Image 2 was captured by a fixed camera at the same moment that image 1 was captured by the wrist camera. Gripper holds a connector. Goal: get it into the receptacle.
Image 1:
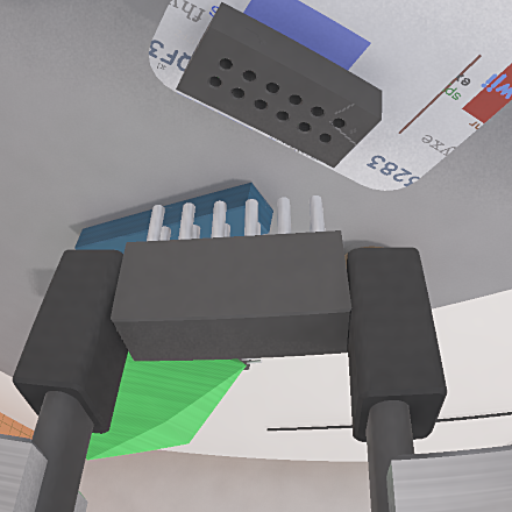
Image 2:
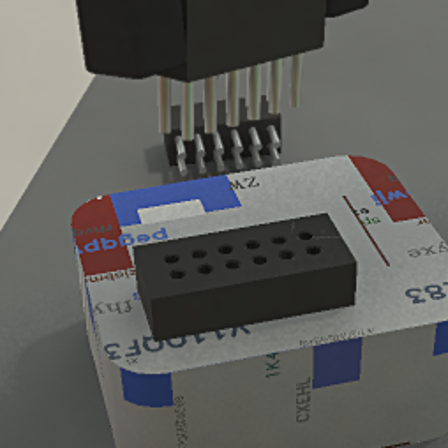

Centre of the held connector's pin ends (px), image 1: (237, 215)
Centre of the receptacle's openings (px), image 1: (277, 103)
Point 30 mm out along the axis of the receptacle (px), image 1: (250, 222)
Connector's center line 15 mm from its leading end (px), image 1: (234, 289)
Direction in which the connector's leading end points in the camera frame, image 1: [-0.05, -0.71, 0.70]
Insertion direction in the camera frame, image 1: [0.12, -0.77, 0.62]
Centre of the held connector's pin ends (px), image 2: (232, 118)
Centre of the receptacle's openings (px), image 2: (242, 254)
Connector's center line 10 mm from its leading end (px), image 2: (233, 55)
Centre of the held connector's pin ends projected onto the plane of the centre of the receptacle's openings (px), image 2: (236, 262)
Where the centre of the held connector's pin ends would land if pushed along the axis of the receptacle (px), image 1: (265, 106)

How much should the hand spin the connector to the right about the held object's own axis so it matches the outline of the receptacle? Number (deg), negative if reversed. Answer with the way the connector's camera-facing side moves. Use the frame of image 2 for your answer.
-32

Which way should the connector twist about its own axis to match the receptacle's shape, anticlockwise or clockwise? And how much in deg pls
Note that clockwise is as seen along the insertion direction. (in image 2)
32 deg clockwise

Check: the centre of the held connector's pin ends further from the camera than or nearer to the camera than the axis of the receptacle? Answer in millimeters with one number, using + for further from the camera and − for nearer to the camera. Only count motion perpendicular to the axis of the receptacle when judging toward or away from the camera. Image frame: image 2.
-2

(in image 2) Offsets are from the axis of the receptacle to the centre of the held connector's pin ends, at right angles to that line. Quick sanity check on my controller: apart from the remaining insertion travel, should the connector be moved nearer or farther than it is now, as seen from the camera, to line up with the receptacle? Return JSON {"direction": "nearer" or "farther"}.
{"direction": "farther"}

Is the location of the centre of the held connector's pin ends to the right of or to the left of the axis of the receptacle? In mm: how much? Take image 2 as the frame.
1 mm left

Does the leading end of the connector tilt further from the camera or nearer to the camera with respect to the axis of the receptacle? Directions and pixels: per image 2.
Nearer

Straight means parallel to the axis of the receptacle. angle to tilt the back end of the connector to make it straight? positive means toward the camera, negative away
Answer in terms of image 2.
+11°

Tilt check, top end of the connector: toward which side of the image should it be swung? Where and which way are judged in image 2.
Left

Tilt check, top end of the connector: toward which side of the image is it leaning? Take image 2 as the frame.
Right
